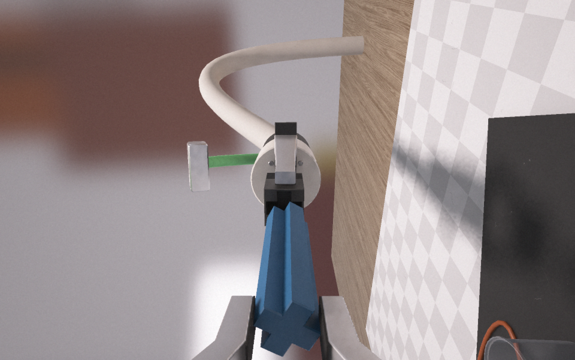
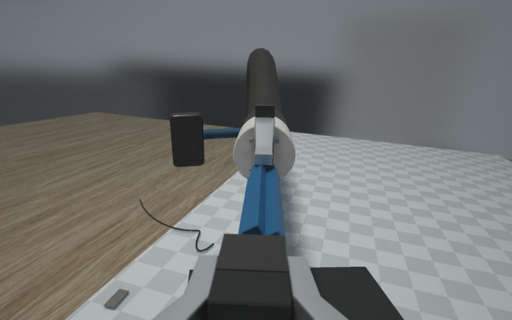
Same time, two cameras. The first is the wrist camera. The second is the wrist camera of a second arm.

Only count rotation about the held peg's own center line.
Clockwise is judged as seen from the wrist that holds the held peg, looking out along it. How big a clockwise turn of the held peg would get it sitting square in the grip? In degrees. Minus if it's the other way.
-29

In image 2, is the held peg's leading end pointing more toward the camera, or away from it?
Toward

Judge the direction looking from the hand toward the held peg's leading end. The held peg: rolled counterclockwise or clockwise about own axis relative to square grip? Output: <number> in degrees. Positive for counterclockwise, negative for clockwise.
-29
